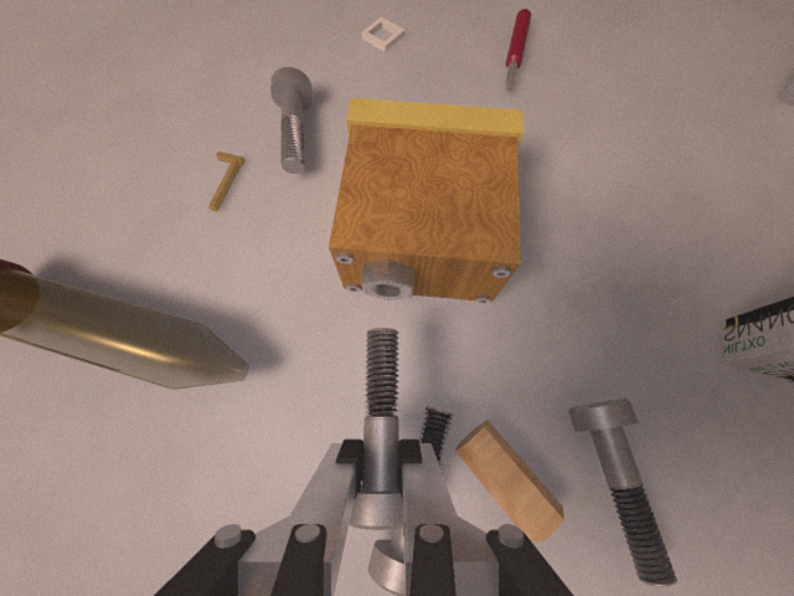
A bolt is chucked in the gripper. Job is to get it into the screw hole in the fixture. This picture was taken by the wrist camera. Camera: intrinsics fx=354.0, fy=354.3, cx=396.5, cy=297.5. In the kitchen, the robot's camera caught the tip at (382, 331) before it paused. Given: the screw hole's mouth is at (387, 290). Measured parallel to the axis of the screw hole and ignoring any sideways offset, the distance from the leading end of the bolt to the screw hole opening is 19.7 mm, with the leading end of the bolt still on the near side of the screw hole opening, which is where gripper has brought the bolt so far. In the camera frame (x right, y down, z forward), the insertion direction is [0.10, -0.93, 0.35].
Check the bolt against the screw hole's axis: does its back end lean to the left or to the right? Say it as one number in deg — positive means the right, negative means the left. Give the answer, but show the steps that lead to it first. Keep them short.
Tip at (382, 331)
50 mm back along its center line: (380, 486)
If it were straight, that would be at (364, 485)
The difference has a component of 15.5 px to the right
At about 3.18 px/mm, that's 15.5 / 3.18 = 4.9 mm
Its back end leans asin(4.9 / 50) = 6° that way, so its tip points to the left
Final answer: 6

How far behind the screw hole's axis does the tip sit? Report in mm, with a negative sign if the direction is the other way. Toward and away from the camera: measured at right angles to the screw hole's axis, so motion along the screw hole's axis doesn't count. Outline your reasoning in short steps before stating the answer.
Tip at (382, 331), screw hole at (387, 290)
Gap along the axis ≈ 19.7 mm
Pushed straight in, it lands at (388, 282)
Its miss has a component of 8.9 px toward the viewer
Scale that way ≈ 0.95 px/mm
Offset = 8.9 / 0.95 = 9.4 mm
Final answer: -9.4
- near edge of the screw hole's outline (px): (388, 284)
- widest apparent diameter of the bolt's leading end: 32 px
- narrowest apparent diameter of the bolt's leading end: 8 px
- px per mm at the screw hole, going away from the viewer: 0.9
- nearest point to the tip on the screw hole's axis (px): (381, 337)
